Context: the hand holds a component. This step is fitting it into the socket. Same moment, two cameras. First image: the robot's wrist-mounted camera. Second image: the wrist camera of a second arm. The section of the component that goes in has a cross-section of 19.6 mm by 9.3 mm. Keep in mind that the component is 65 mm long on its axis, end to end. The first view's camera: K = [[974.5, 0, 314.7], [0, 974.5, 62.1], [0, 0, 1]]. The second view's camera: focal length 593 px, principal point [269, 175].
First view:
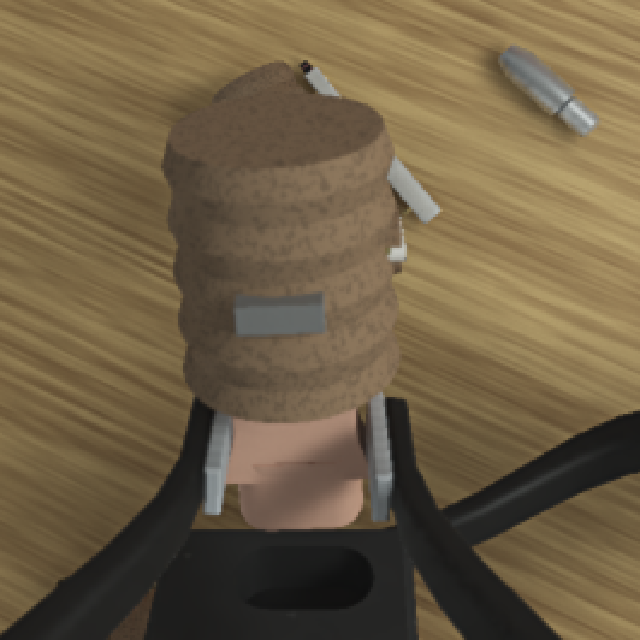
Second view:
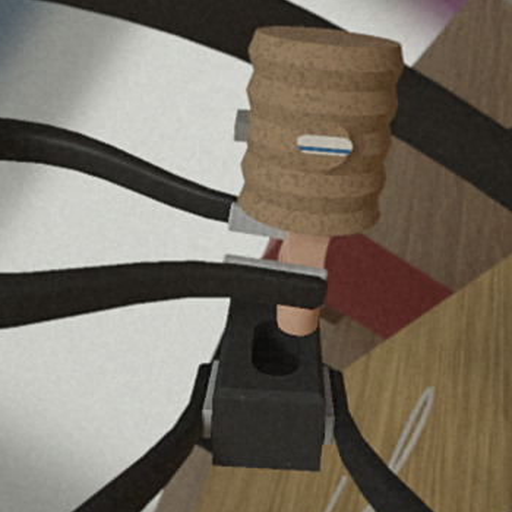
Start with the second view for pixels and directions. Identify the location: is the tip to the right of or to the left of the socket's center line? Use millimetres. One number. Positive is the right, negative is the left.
4.2
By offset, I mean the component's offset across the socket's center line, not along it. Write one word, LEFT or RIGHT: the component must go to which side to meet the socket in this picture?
LEFT
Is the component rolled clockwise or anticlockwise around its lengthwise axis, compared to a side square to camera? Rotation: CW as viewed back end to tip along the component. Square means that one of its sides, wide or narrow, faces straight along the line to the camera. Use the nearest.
Anticlockwise
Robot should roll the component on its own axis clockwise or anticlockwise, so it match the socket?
clockwise
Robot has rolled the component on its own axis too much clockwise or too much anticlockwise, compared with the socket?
anticlockwise
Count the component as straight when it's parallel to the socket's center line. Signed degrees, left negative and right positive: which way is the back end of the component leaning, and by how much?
+2.6°
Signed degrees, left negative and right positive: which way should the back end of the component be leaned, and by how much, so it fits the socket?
-2.6°
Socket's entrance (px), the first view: [303, 576]
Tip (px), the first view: [301, 508]
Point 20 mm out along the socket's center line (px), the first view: [298, 476]
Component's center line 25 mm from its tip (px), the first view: [292, 373]
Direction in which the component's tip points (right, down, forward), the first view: [0.05, 0.95, 0.29]
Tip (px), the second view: [296, 312]
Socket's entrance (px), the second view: [276, 345]
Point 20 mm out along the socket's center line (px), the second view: [280, 274]
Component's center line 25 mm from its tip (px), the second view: [307, 217]
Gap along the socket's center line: 9.7 mm
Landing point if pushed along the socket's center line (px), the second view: [293, 346]
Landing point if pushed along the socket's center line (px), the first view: [304, 555]
